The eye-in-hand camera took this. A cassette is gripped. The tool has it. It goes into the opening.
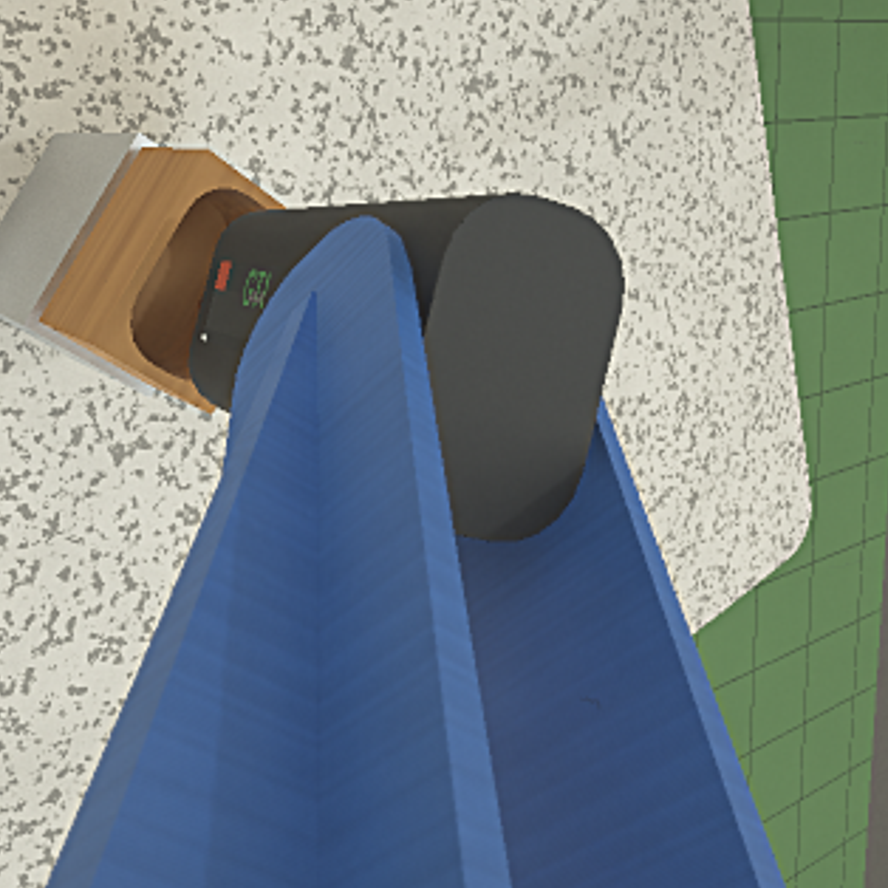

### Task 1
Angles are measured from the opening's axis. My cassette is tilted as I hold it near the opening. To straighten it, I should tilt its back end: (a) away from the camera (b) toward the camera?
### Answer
a

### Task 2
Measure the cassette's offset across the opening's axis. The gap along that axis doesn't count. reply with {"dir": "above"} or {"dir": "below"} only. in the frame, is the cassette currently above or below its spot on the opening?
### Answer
{"dir": "below"}

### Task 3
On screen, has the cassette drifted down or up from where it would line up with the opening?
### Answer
Down

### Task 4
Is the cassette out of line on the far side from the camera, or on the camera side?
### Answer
On the far side from the camera, 1.4 mm.

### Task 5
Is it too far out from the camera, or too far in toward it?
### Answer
Too far out from the camera, 1.4 mm.

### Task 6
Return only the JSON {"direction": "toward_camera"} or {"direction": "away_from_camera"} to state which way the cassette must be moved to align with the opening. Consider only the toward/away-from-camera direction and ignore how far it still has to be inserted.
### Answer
{"direction": "toward_camera"}

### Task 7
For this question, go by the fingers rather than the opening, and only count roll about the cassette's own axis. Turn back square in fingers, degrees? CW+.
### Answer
+16.8°

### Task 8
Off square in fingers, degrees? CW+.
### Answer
-16.8°

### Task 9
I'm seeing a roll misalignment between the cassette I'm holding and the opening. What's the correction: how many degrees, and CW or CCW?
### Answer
16.9° CW
